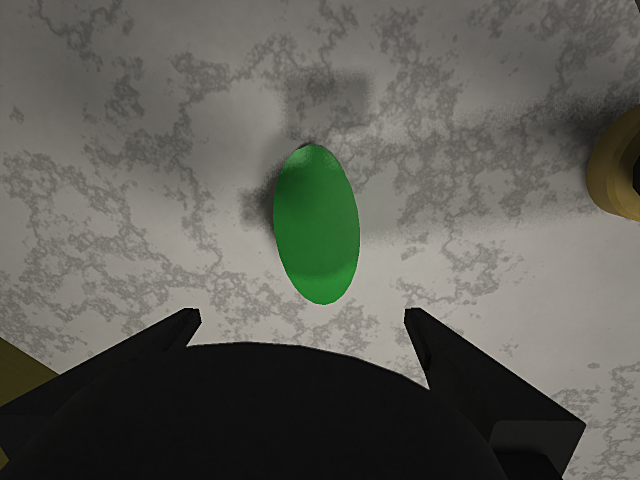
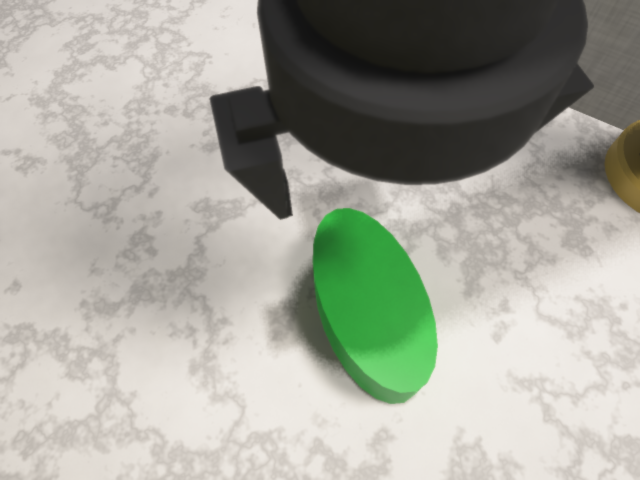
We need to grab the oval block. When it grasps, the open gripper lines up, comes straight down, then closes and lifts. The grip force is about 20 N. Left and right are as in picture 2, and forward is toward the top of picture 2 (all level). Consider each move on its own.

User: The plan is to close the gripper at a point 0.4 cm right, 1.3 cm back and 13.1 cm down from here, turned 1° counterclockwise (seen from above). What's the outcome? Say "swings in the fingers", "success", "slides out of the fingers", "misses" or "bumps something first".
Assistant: success

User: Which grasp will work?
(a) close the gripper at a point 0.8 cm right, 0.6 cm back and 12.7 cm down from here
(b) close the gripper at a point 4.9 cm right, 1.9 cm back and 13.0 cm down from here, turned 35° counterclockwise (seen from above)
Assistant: (a)

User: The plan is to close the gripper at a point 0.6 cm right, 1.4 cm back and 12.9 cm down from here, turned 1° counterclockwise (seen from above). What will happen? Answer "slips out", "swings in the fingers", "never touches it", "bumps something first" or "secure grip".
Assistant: secure grip

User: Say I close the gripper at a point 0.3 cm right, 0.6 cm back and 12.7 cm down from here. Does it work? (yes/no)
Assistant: yes

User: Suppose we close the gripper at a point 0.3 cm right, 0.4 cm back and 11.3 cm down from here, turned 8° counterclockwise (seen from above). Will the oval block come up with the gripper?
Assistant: Yes

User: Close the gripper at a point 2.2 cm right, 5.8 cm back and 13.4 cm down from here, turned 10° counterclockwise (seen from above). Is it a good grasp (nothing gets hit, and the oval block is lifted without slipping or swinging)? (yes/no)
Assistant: no

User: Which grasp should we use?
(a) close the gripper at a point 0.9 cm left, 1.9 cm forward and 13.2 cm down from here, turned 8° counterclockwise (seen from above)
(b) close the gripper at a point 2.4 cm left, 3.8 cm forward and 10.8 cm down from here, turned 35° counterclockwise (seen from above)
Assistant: (a)

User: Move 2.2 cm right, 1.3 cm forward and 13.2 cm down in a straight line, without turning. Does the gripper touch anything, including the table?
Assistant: Yes
